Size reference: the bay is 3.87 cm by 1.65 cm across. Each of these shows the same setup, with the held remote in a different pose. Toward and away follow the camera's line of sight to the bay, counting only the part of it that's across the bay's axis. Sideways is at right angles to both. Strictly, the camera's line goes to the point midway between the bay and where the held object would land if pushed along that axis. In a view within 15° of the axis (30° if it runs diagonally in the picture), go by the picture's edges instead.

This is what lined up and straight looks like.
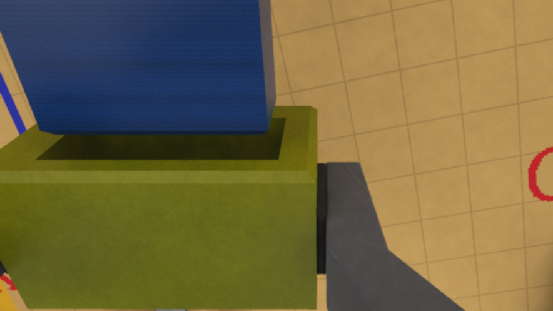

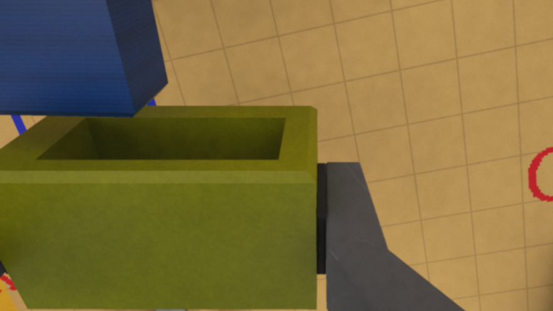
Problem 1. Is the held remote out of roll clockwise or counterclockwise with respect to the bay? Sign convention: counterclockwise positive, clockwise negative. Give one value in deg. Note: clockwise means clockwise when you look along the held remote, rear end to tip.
-3

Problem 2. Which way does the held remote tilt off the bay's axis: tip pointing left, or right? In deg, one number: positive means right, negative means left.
0
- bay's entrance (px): [172, 136]

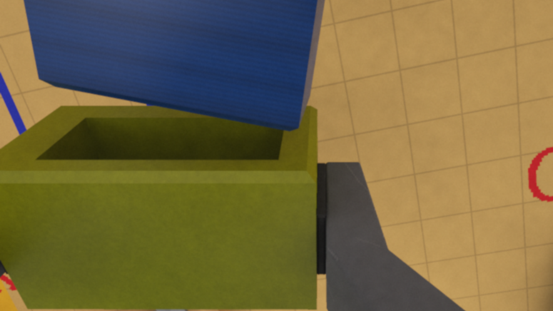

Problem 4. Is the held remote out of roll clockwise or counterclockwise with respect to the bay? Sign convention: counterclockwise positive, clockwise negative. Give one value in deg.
-5

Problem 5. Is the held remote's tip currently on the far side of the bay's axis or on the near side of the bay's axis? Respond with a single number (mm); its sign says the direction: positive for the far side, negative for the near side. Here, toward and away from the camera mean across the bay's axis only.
-8

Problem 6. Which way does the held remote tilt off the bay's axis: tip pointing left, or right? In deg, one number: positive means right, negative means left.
-9
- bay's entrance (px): [172, 136]

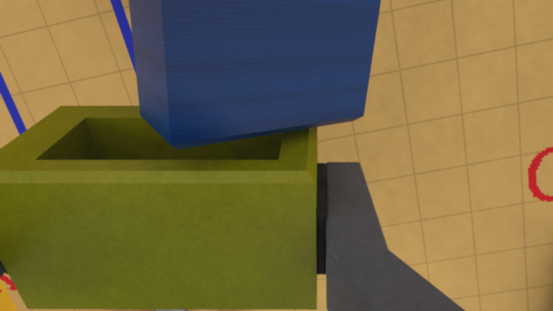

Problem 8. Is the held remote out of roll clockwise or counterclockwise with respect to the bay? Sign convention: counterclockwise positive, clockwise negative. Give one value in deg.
37

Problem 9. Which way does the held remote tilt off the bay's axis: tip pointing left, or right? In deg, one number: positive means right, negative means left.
-7

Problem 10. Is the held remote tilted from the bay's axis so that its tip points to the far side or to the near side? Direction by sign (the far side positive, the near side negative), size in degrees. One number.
-4
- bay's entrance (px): [172, 136]

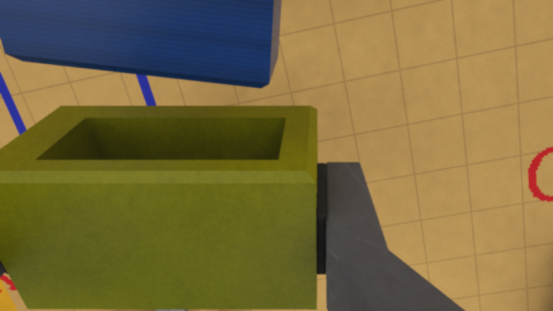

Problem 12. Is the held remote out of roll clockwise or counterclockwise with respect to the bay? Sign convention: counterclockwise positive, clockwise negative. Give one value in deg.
0

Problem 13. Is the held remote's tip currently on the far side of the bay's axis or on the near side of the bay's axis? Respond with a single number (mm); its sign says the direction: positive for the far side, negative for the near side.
-3

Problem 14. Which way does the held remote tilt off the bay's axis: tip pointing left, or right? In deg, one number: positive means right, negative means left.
-6

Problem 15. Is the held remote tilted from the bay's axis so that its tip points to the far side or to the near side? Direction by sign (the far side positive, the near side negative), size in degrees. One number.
3
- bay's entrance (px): [172, 136]

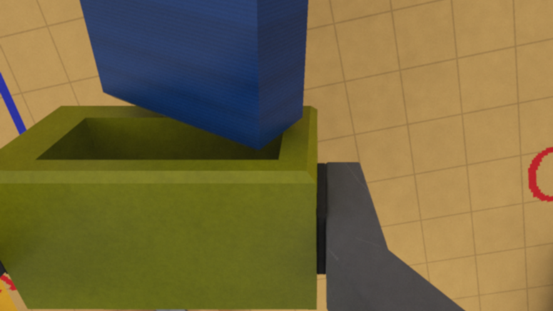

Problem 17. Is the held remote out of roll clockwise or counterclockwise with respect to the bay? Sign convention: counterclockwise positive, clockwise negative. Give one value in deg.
-28

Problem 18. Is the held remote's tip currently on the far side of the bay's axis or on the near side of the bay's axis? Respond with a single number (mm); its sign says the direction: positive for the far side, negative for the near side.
5

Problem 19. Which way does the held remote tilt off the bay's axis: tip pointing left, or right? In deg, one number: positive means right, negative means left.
-3

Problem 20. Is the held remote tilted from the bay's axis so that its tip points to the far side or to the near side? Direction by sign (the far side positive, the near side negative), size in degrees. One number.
5
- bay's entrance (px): [172, 136]

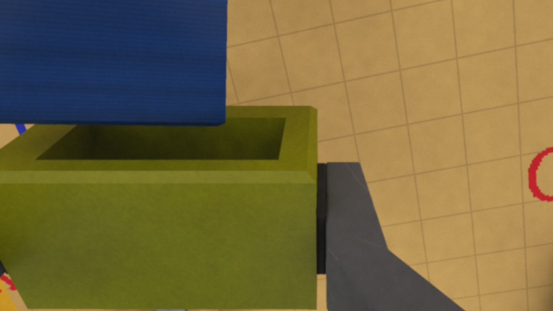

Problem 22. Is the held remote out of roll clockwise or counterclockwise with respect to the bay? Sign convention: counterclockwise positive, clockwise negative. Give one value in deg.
15

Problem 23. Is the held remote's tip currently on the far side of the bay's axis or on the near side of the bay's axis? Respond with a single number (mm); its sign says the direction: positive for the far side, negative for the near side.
4

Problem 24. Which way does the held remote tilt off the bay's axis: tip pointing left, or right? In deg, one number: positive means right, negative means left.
-7
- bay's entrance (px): [172, 136]

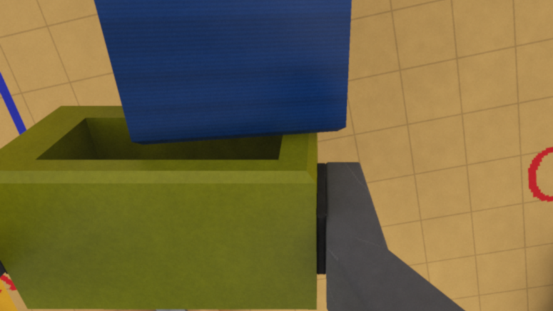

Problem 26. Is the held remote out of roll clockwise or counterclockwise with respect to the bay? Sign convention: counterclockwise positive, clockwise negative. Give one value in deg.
10

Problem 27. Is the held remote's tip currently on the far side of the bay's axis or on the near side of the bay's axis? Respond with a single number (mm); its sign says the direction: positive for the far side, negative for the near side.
1

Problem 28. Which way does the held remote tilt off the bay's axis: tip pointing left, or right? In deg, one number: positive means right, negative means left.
0

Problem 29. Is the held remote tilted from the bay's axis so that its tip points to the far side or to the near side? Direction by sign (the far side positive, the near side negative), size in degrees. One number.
0
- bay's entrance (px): [172, 136]
